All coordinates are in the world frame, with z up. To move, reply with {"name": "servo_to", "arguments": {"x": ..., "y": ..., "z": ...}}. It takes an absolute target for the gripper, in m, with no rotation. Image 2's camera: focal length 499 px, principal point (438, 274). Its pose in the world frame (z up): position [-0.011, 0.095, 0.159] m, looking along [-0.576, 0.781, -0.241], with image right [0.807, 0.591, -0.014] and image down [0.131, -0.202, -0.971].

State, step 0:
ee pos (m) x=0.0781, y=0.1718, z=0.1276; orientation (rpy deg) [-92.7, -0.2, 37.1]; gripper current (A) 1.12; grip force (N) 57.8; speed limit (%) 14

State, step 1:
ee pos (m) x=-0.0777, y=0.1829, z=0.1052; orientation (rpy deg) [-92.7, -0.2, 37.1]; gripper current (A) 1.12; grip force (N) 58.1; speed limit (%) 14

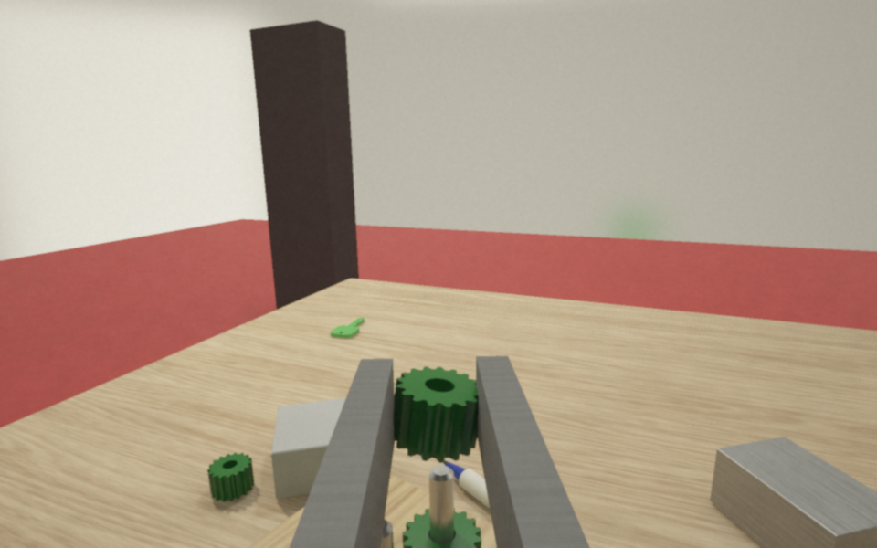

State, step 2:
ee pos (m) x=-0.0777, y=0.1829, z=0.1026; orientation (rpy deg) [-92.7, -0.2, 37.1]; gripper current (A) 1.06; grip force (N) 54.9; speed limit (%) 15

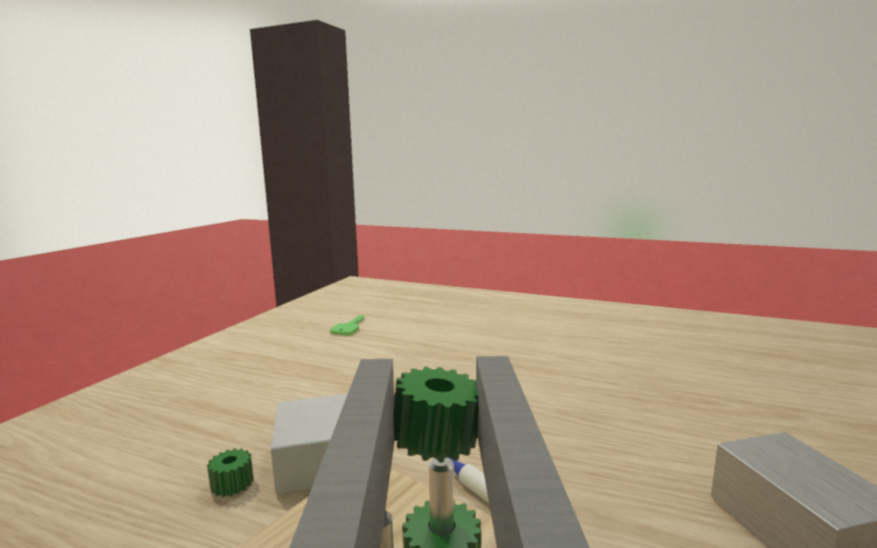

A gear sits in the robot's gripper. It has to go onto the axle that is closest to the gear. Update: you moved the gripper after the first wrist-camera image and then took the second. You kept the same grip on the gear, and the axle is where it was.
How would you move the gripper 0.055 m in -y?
{"name": "servo_to", "arguments": {"x": -0.0777, "y": 0.1279, "z": 0.1026}}
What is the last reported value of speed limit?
15%
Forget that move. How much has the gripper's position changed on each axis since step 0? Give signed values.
x=-0.1558, y=0.0111, z=-0.0250
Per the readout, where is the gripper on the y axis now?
0.1829
